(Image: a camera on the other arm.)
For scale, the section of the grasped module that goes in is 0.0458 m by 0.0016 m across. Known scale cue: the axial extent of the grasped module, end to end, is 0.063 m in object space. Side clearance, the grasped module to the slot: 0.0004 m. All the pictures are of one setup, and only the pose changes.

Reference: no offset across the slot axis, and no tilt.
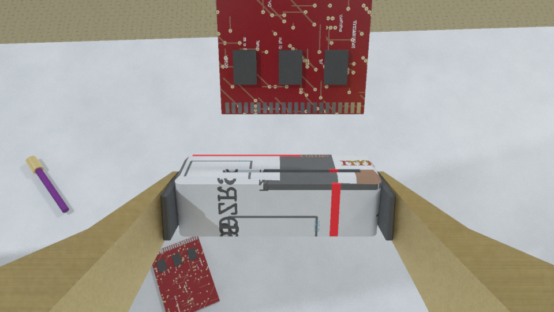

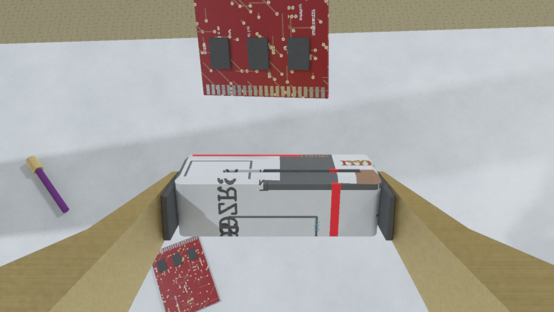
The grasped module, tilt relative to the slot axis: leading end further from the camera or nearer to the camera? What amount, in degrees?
0 deg

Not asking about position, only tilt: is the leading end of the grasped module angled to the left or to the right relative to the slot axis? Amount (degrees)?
right, 2 deg

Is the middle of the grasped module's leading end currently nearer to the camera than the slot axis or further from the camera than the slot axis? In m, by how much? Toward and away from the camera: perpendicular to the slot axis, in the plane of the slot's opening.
further, 0.0157 m

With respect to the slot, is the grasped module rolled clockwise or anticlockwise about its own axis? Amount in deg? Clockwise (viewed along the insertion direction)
clockwise, 16 deg

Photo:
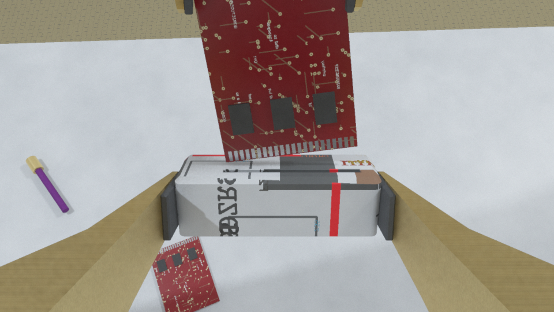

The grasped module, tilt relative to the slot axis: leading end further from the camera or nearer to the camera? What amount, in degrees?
further, 1 deg

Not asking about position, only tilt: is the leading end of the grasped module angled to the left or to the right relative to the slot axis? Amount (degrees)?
right, 8 deg

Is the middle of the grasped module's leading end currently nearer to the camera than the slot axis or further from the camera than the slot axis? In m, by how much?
further, 0.0054 m

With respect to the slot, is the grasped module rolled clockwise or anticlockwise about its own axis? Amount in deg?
clockwise, 1 deg

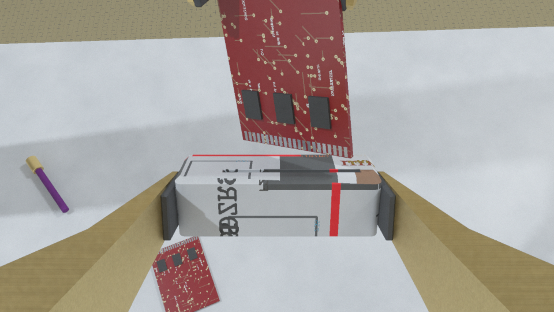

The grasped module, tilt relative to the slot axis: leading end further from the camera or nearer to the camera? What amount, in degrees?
further, 4 deg

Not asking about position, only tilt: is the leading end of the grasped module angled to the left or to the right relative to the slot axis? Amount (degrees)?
right, 8 deg

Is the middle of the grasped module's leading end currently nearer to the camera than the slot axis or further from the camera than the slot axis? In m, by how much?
further, 0.0082 m

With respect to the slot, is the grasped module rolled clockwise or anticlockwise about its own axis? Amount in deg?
clockwise, 36 deg
